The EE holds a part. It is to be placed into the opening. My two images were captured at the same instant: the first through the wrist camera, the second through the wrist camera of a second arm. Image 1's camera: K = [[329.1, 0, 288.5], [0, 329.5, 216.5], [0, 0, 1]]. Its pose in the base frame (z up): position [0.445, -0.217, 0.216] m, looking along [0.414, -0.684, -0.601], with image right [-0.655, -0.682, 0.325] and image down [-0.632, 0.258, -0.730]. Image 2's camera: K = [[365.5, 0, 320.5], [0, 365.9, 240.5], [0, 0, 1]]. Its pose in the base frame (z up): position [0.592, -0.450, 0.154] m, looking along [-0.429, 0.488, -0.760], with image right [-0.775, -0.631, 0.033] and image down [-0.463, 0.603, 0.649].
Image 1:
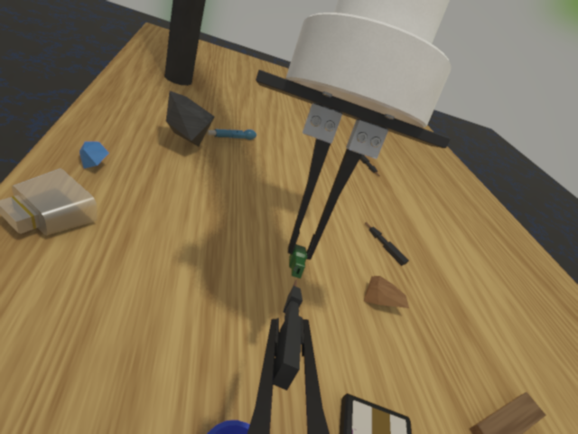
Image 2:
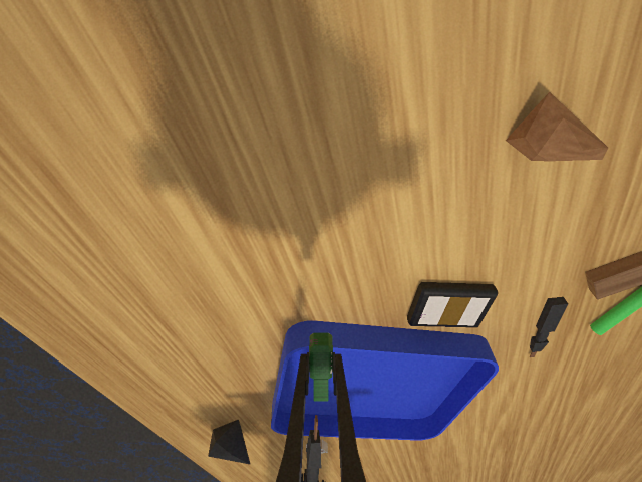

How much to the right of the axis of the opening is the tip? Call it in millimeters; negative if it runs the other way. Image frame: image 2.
-1.9

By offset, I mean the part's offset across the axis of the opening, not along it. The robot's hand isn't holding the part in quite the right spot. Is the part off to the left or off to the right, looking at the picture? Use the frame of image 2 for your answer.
It's off to the left.

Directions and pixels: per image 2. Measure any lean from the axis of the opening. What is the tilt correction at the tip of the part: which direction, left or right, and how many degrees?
Left, 4°

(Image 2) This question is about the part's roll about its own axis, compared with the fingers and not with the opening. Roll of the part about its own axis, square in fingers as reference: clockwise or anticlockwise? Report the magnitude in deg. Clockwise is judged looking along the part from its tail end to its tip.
Hard to tell from this view: somewhere between 45° clockwise and 12° clockwise. A closer look or another angle would help.

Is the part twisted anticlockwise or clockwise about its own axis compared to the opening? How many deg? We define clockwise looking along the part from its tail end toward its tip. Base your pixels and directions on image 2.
Can't tell exactly from this view: probably between 20° clockwise and 14° anticlockwise. I'd look again from closer, or from another side.
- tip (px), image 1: [295, 282]
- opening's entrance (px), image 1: [298, 271]
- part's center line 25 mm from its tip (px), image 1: [292, 308]
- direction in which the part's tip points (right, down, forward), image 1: [0.07, -0.30, 0.95]
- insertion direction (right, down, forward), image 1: [0.01, -0.32, 0.95]
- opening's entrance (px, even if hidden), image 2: [320, 393]
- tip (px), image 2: [316, 418]
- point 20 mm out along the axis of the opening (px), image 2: [320, 430]
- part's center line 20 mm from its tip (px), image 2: [313, 453]
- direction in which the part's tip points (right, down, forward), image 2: [0.06, -0.93, -0.36]
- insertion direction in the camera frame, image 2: [0.00, -0.93, -0.36]
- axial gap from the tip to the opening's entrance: 13.2 mm
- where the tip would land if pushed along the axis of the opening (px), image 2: [316, 393]
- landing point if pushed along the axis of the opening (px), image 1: [295, 270]

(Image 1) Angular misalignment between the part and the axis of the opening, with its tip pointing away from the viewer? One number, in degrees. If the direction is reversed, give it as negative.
+1
